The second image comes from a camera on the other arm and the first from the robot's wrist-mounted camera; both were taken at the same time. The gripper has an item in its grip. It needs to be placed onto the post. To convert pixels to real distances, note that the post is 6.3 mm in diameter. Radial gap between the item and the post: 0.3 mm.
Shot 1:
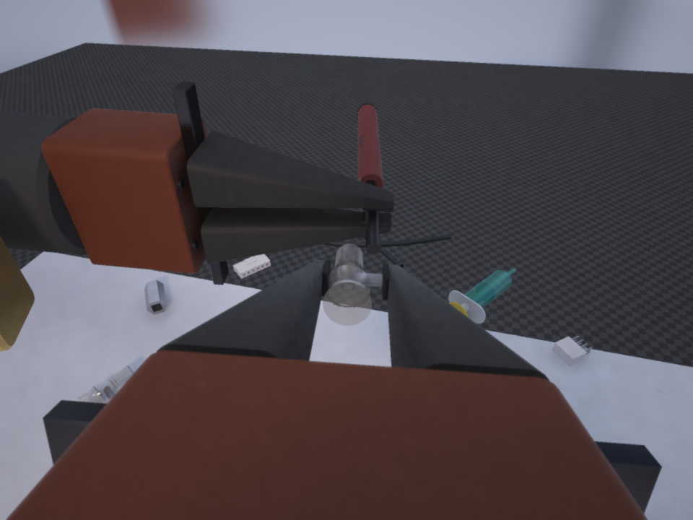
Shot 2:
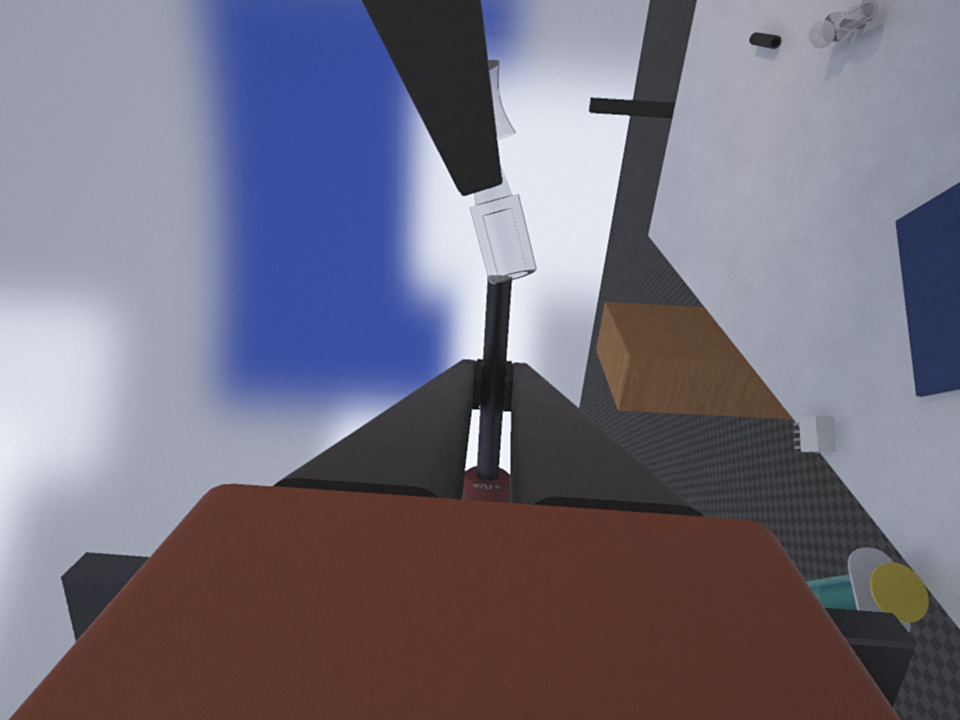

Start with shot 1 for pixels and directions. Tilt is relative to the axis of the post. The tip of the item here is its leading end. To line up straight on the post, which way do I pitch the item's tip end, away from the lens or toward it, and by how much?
Toward the lens, 18°
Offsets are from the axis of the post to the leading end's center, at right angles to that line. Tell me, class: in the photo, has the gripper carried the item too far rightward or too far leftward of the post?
It has carried it too far leftward.
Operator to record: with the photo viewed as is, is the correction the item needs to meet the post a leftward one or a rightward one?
Rightward
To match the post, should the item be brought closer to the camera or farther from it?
Closer
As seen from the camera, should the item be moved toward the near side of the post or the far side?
near
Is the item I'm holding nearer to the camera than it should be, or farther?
It's farther than it should be.
